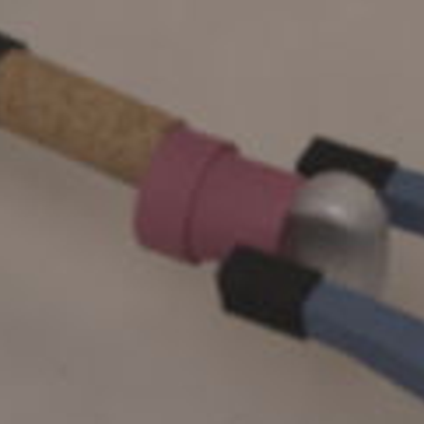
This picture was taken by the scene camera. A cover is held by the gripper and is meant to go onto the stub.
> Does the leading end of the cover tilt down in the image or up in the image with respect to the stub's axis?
down

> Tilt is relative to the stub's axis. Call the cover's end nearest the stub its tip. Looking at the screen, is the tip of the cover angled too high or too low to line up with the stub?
Too low

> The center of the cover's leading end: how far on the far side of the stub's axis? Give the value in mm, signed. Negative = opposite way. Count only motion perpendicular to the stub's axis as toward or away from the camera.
-4

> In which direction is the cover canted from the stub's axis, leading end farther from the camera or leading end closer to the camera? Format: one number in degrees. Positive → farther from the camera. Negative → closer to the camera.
-1

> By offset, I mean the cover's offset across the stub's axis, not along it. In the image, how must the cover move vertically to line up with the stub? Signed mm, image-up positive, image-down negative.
+6 mm

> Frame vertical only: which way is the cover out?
Toward the bottom

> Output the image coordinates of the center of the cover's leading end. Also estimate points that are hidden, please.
(162, 187)

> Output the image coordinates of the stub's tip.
(168, 157)

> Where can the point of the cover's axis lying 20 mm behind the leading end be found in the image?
(248, 216)

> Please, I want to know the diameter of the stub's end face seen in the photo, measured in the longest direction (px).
82

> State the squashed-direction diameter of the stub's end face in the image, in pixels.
30

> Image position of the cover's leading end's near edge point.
(141, 178)

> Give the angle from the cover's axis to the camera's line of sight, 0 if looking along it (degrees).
70

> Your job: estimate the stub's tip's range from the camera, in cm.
38.7 cm

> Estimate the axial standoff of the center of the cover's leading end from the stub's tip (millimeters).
3

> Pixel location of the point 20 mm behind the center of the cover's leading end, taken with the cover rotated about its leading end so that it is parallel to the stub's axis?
(244, 224)

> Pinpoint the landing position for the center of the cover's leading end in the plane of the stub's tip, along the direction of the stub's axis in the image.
(149, 181)

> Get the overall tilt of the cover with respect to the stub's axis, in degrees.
5
